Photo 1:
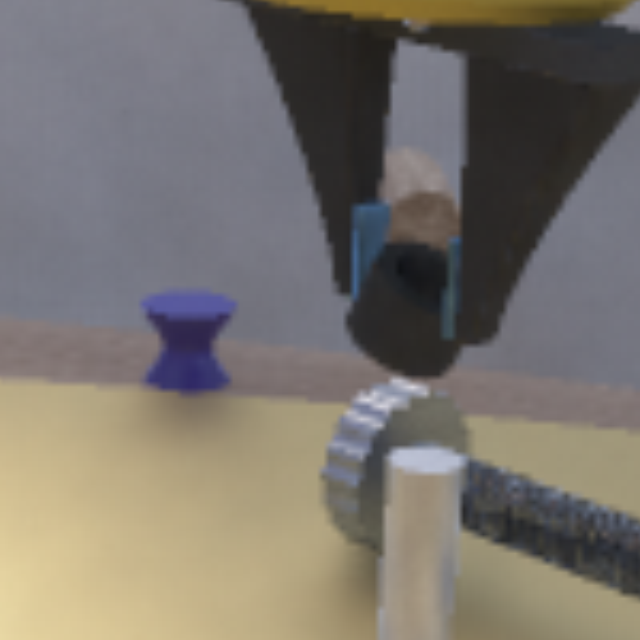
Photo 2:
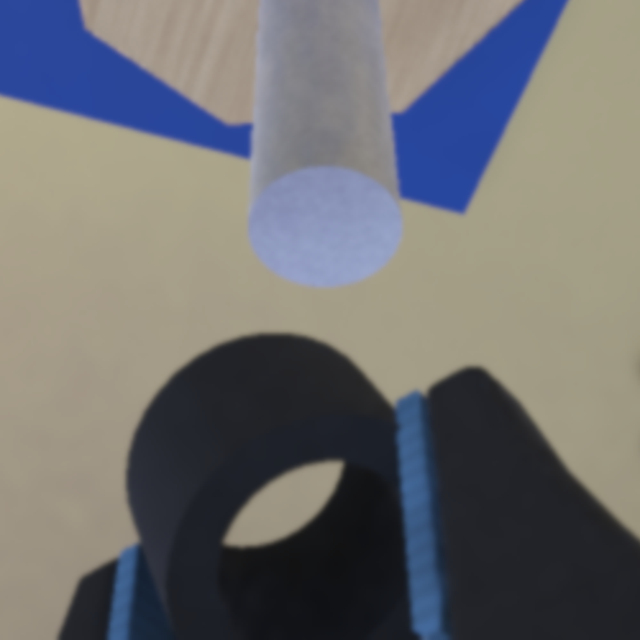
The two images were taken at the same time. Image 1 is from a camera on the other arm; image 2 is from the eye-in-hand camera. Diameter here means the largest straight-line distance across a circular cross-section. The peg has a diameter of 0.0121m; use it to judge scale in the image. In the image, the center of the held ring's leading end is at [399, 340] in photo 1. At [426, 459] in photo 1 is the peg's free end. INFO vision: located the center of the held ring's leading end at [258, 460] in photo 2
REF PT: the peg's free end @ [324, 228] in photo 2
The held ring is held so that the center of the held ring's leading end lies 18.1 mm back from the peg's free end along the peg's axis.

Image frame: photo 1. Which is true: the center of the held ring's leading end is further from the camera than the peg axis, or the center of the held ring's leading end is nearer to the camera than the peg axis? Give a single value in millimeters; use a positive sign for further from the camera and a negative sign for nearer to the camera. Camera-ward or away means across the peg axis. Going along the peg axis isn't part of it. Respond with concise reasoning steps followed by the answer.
Photo 1: leading end at [399, 340], peg at [426, 459]
Photo 2: leading end at [258, 460], peg at [324, 228]
Let g be the gap along the axis, d the offset away from photo 1's camera, and s the offset to the right in photo 1
s ≈ -5.5 mm
In photo 1 it looks 18.5 mm out along the axis: 0.94 g + 0.34 d = 18.5
In photo 2 it looks -4.9 mm across the axis (right is positive): -1.0 d + 0.06 s = -4.9
Solving: g = 18.0 mm, d = 4.6 mm
Answer: 4.6

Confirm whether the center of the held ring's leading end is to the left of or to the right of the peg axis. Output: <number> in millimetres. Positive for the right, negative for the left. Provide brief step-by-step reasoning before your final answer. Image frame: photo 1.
Leading end at [399, 340], peg at [426, 459]
Gap along the axis ≈ 18.1 mm
Pushed straight on, it lands at [392, 447]
Its miss has a component of 34.5 px to the left
Scale that way ≈ 6.29 px/mm
Offset = 34.5 / 6.29 = 5.5 mm
Answer: -5.5

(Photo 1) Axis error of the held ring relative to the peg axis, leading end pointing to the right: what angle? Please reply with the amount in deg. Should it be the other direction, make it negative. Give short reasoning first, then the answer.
Leading end at [399, 340]
10 mm back along its center line: [425, 292]
If it were straight, that would be at [402, 279]
The difference has a component of 23.3 px to the right
At about 6.46 px/mm, that's 23.3 / 6.46 = 3.6 mm
Its tail end leans asin(3.6 / 10) = 21° that way, so its leading end points to the left
Answer: -21

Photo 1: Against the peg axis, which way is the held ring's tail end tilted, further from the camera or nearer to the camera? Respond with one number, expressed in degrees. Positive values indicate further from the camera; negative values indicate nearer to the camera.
-19
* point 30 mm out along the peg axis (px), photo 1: [438, 276]
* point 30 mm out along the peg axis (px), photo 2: [333, 561]
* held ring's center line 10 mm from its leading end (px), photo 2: [304, 536]
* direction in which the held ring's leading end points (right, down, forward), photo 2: [-0.29, -0.14, 0.95]
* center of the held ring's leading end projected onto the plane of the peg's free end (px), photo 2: [264, 279]
